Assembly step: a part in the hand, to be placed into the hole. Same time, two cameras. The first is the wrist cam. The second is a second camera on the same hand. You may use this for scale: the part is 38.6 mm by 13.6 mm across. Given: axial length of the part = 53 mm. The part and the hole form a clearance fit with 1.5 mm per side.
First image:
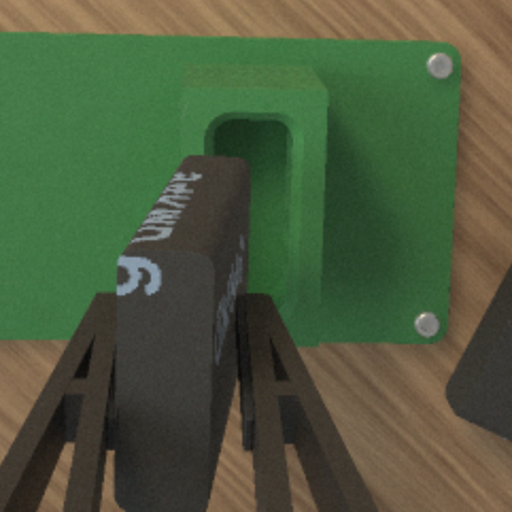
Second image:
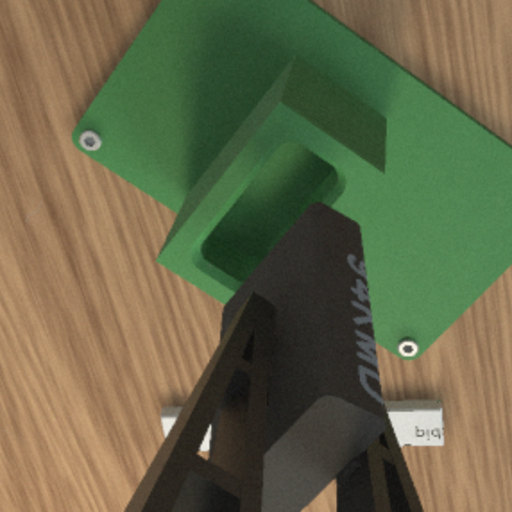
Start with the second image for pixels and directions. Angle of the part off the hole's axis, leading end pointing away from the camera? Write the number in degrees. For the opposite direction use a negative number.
-4
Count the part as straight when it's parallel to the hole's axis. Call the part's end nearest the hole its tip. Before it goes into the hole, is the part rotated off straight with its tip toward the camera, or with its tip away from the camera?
It's rotated with its tip toward the camera.
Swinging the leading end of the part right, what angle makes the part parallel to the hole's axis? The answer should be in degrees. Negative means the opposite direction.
8
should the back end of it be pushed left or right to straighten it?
left
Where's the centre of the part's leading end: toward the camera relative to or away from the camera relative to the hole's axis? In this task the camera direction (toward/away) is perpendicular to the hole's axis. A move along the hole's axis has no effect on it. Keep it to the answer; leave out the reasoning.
away
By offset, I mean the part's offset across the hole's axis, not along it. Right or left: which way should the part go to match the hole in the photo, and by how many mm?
Left, 8.3 mm
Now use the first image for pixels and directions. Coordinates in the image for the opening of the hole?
(251, 219)
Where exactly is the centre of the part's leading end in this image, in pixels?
(213, 254)
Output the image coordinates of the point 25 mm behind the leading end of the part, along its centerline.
(193, 305)
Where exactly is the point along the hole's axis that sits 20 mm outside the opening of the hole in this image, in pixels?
(257, 253)
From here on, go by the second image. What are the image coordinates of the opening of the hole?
(266, 219)
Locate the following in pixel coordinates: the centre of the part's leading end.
(290, 270)
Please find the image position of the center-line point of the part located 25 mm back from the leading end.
(290, 353)
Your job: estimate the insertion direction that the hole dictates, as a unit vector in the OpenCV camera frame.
[0.06, -0.37, 0.93]
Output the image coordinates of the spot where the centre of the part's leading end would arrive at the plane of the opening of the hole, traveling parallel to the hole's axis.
(298, 232)
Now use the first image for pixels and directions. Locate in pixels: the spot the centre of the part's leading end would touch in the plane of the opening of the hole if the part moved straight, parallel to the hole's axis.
(211, 227)
